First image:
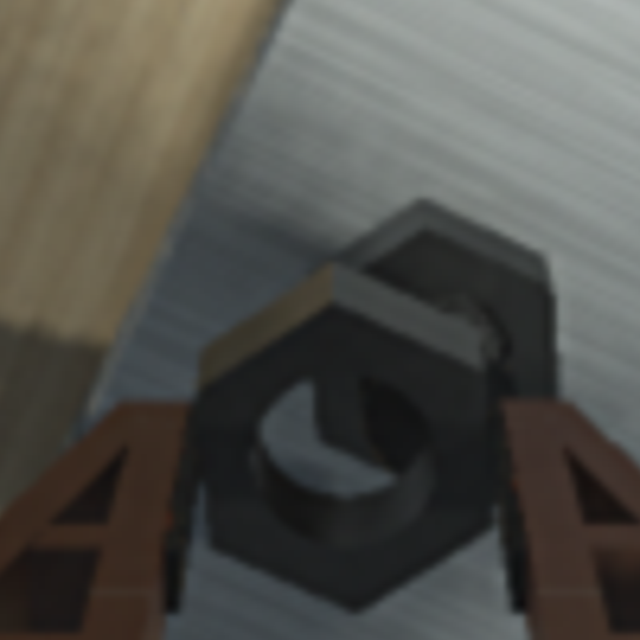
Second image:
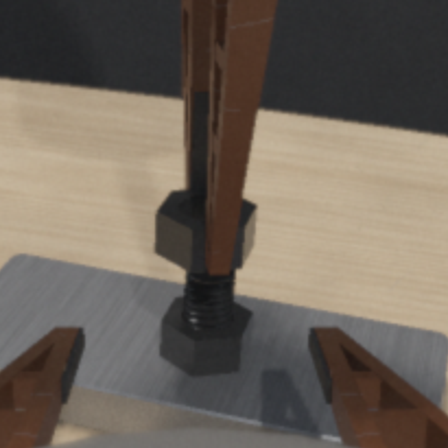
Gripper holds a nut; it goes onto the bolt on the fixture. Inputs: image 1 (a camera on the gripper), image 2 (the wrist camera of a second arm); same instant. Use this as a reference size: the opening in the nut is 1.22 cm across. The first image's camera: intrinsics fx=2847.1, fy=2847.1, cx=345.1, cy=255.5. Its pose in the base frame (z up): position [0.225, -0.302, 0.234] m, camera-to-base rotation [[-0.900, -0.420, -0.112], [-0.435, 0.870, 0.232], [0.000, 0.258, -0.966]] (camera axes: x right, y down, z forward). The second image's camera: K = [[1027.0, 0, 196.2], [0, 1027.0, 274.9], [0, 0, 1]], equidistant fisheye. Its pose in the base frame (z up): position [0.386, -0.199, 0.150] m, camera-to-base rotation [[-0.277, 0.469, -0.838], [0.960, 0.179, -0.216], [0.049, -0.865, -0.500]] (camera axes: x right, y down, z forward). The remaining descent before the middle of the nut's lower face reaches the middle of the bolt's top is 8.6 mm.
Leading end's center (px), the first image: (345, 412)
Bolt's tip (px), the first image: (440, 416)
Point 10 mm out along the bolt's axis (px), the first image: (444, 461)
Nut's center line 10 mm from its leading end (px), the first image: (345, 460)
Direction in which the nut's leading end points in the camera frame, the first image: [0.00, -0.26, 0.97]
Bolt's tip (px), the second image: (210, 268)
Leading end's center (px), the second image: (204, 250)
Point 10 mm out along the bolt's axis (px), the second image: (213, 229)
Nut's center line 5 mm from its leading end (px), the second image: (206, 229)
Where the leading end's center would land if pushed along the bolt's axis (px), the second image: (202, 284)
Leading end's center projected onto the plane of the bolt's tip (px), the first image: (345, 375)
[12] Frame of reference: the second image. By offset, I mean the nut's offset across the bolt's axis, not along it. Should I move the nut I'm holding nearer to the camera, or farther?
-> I should move it farther.
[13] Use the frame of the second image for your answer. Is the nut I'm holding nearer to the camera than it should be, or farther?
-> It's nearer than it should be.
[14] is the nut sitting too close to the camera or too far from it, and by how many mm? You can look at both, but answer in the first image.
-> too close to the camera, 3.5 mm
